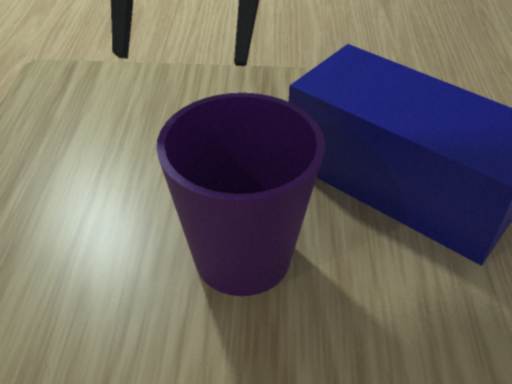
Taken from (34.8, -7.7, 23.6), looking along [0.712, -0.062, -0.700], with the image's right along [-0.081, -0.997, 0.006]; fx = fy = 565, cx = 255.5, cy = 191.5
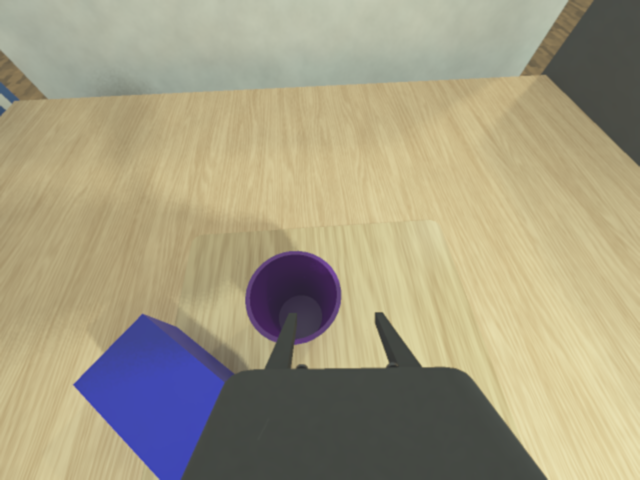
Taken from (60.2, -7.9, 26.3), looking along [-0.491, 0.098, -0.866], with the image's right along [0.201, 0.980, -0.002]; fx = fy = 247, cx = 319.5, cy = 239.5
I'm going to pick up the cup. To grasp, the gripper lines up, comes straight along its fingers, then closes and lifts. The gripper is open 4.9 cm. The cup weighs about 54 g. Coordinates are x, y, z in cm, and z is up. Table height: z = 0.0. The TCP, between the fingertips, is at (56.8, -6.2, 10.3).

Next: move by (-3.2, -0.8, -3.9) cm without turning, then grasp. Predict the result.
It's held firmly, and lifts cleanly.

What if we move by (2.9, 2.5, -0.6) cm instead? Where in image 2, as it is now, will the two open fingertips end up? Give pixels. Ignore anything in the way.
(346, 359) and (427, 358)

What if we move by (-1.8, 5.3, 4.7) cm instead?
(383, 242) and (477, 241)

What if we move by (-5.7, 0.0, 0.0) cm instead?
(285, 241) and (350, 240)

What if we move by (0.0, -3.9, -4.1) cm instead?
(250, 340) and (314, 339)
